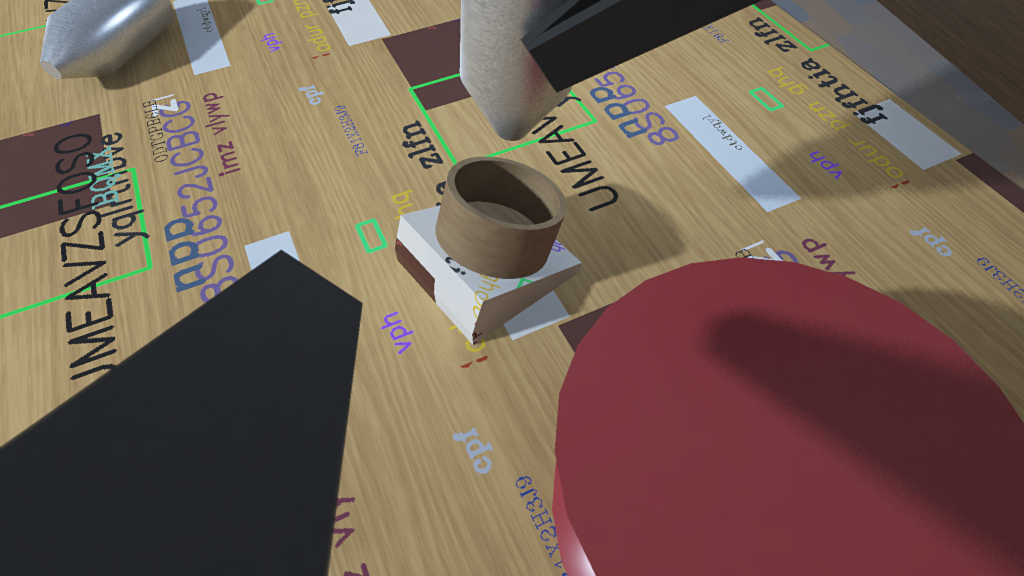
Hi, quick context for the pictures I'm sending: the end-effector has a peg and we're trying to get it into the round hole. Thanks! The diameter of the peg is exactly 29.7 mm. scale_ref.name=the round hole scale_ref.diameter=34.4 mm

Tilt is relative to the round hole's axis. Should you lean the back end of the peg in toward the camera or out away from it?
away
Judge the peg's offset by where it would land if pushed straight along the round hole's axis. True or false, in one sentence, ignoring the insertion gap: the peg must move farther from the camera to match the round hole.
True, it must move farther from the camera.
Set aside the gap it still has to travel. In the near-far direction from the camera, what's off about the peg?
It's too near the camera.
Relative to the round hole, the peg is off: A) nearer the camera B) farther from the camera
A
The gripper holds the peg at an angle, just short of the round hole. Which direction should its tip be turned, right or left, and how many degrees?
Left, 8 degrees
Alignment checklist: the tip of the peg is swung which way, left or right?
right
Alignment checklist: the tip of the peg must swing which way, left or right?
left
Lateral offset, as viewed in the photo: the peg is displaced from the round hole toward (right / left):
Left
